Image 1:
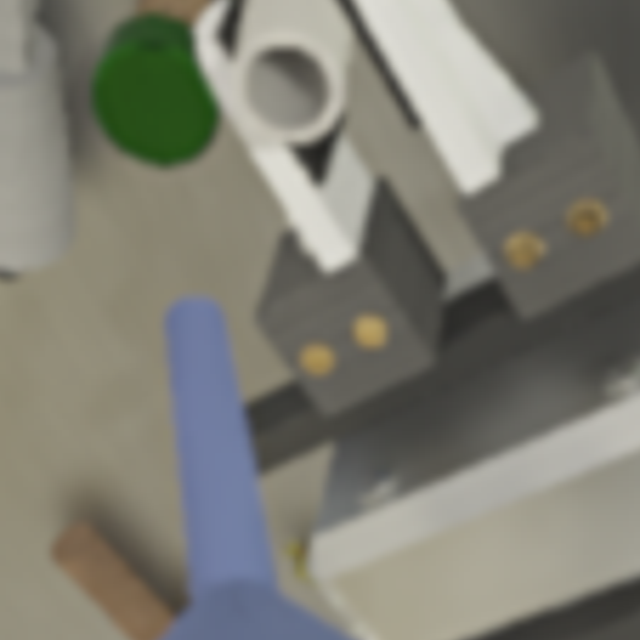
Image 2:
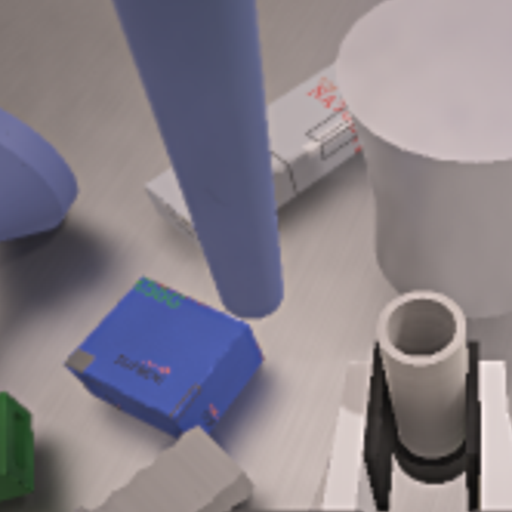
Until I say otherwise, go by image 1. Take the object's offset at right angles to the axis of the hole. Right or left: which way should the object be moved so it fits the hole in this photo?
right

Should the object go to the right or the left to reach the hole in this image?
The right

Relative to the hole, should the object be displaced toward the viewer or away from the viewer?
Toward the viewer

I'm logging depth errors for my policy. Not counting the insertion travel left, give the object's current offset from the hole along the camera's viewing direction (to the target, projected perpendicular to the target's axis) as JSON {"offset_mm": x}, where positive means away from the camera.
{"offset_mm": 17}

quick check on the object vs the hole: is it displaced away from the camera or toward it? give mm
away from the camera, 17 mm

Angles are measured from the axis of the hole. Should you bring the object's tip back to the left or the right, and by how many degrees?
The right, 13°
